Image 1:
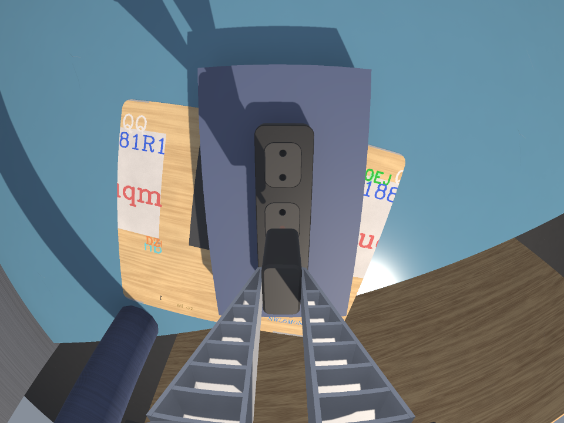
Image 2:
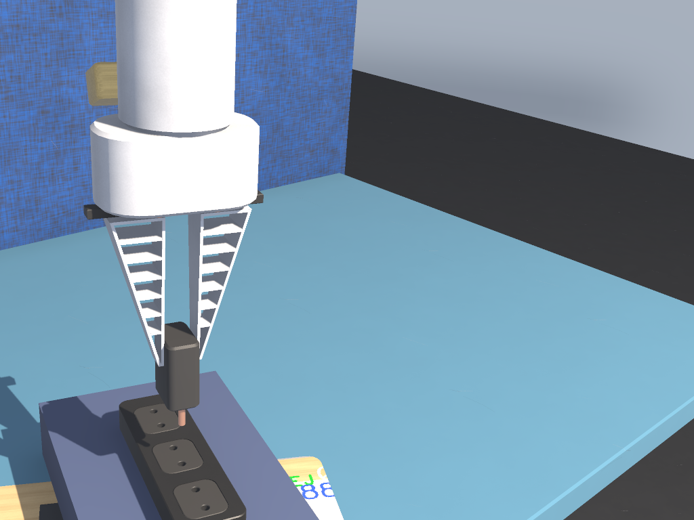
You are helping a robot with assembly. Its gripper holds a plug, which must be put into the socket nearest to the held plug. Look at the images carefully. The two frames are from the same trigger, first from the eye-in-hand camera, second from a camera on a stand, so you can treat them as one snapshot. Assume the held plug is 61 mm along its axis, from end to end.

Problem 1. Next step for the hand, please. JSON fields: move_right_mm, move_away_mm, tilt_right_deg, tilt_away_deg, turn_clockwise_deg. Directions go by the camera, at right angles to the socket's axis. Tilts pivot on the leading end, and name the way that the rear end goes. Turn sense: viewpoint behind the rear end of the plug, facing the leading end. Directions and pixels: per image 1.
{"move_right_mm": -0.1, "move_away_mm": 0.0, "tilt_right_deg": 0, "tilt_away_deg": 0, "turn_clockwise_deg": 0}
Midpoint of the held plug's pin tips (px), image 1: [282, 240]
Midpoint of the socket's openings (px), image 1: [282, 223]
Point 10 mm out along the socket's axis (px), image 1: [282, 228]
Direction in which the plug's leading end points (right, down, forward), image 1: [0.01, -0.37, 0.93]
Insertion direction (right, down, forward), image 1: [0.00, -0.37, 0.93]
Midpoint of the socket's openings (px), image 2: [177, 455]
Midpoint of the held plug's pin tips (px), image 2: [177, 417]
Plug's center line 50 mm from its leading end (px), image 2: [176, 349]
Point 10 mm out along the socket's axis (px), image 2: [177, 443]
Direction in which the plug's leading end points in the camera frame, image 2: [-0.07, 0.92, 0.39]
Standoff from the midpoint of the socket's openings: 30 mm
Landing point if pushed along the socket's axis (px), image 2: [177, 455]
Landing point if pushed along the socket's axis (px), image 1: [282, 223]
